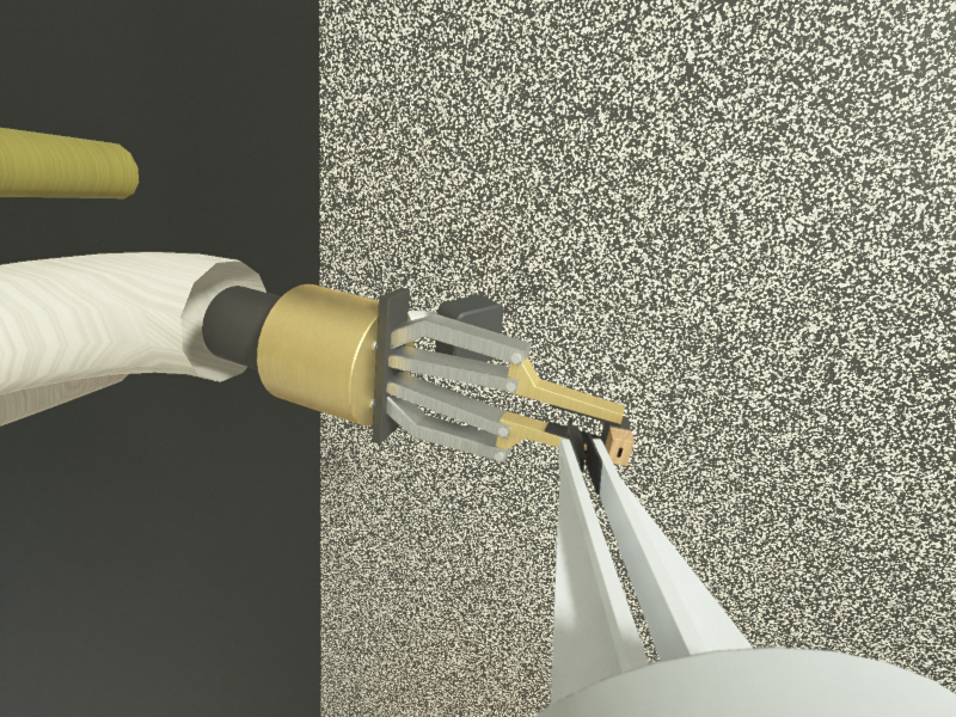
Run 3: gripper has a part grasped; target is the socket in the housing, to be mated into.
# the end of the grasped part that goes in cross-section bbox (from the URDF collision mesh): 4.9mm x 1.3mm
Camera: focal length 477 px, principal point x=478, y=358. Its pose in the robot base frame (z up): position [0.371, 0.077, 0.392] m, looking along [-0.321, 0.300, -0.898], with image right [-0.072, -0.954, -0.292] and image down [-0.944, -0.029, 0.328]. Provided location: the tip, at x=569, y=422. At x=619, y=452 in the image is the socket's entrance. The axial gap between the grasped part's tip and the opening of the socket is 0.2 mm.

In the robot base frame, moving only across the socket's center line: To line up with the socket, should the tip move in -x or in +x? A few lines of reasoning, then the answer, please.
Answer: Move right ≈ 19.4 mm, along [0.15, -0.98, -0.15]
Move away from the camera ≈ 18.6 mm, along [-0.99, -0.14, -0.08]
x: 19.4 × 0.15 + 18.6 × -0.99 = -15.5 mm
Final answer: -x
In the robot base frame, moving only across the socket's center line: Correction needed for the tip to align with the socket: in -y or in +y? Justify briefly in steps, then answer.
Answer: Move right ≈ 19.4 mm, along [0.15, -0.98, -0.15]
Move away from the camera ≈ 18.6 mm, along [-0.99, -0.14, -0.08]
y: 19.4 × -0.98 + 18.6 × -0.14 = -21.6 mm
Final answer: -y
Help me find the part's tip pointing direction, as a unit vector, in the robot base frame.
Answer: [0.00, 0.22, -0.98]
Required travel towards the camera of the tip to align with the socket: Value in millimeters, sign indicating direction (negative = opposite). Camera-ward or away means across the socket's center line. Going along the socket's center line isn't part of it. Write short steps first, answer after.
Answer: Tip at x=569, y=422, socket at x=619, y=452
Gap along the axis ≈ 0.2 mm
Pushed straight in, it lands at x=569, y=422
Its miss has a component of 36.4 px towards the camera
Scale that way ≈ 1.96 px/mm
Offset = 36.4 / 1.96 = 18.6 mm
Final answer: -18.6
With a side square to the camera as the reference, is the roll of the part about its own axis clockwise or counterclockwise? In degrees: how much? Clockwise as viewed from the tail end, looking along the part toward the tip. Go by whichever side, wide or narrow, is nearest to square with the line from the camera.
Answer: Unclear from this view: probably between 32 degrees clockwise and 2 degrees clockwise. A closer look or another angle would help.
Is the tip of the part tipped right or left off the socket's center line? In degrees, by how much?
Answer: Left, 4 degrees
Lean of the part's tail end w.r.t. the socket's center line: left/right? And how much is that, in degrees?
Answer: Right, 4 degrees
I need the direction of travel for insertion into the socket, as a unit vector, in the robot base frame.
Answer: [0.05, 0.16, -0.99]
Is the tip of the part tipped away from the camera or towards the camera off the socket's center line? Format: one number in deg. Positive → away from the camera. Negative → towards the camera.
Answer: 2
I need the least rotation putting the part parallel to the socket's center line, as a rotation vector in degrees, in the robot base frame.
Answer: [-4, -3, -1]
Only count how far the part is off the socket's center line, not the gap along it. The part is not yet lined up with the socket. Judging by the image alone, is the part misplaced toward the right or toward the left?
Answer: Toward the left
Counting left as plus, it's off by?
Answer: 19.4 mm
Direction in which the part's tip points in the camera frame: [0.08, -0.33, 0.94]
